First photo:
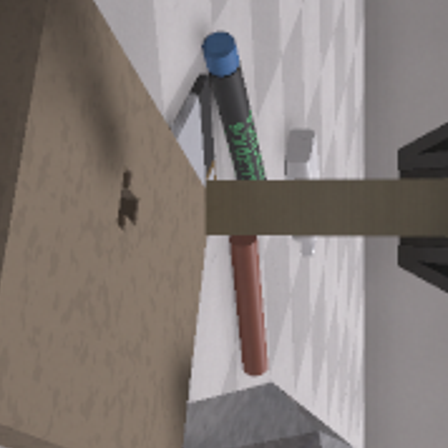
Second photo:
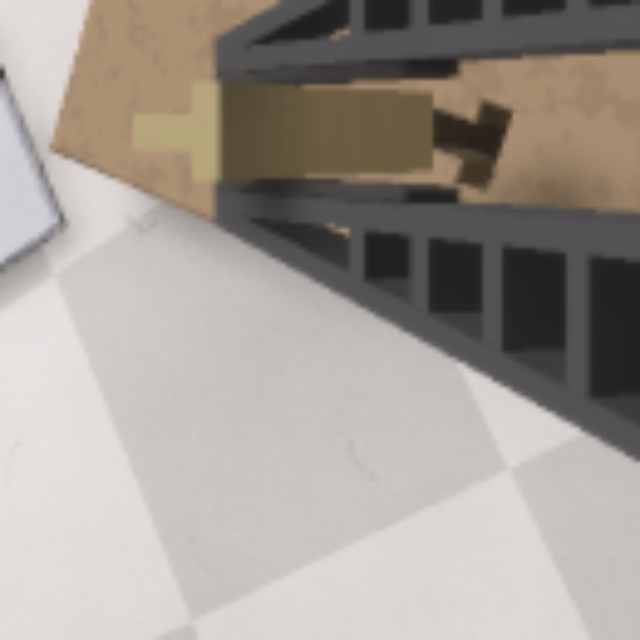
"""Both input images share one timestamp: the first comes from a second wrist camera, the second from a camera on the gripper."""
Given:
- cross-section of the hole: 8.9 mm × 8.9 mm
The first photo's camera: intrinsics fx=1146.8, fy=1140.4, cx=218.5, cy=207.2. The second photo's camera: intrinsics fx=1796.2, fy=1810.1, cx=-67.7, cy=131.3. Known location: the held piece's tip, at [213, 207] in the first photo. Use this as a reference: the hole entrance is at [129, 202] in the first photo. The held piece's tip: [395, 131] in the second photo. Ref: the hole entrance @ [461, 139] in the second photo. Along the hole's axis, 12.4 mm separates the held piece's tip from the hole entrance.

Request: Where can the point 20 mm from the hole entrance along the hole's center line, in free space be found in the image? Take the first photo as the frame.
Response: [264, 208]
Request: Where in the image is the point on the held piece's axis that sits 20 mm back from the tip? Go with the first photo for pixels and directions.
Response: [349, 207]
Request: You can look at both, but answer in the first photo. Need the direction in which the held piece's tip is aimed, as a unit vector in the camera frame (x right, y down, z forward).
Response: [-0.94, 0.00, 0.33]
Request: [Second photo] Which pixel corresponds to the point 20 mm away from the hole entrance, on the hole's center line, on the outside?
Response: [362, 129]
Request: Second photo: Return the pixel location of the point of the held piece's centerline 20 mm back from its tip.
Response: [309, 131]
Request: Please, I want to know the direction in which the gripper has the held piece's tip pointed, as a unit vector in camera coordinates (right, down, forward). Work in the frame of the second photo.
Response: [0.60, 0.00, 0.80]
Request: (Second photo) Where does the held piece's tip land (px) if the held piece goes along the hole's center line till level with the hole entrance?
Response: [455, 137]
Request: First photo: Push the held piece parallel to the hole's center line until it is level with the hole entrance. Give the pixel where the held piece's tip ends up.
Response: [130, 203]
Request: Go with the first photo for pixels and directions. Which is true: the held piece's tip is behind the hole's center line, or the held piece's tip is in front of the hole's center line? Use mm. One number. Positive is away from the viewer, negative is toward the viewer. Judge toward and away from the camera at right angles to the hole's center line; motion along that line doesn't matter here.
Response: 0.7
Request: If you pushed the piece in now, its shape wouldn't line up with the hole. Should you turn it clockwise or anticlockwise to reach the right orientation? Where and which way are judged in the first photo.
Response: Turn it clockwise.
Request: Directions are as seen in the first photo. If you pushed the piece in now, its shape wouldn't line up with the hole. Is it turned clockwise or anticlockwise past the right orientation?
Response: It's turned anticlockwise past it.
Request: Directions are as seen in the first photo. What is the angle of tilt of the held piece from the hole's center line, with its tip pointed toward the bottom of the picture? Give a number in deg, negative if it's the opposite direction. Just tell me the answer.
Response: 3
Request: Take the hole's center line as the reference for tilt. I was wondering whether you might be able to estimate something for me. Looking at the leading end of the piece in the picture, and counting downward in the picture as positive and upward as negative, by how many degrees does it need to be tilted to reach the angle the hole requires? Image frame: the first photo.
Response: -3°
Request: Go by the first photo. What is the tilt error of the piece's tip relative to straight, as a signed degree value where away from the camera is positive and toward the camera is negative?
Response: +7°
